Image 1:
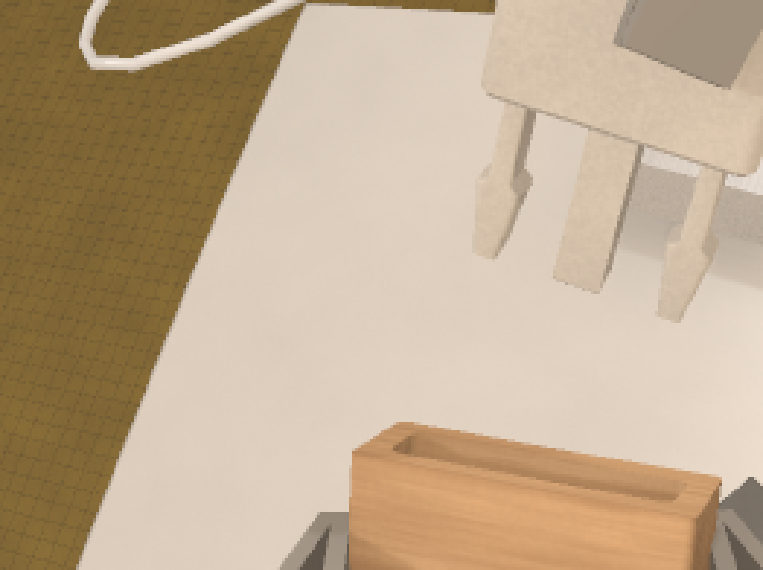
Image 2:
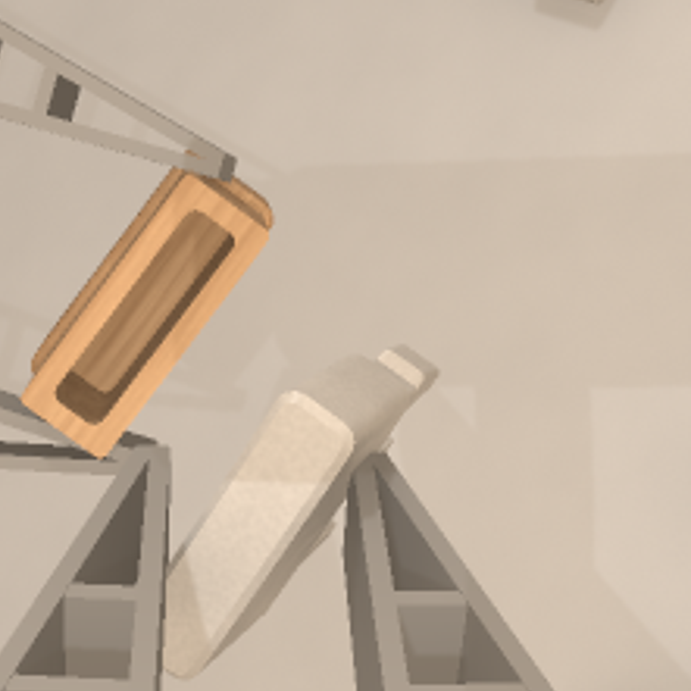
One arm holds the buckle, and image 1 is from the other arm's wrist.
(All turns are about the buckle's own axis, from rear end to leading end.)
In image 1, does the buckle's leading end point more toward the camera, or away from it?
away
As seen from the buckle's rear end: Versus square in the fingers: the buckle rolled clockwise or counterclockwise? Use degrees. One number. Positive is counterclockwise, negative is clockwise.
-30
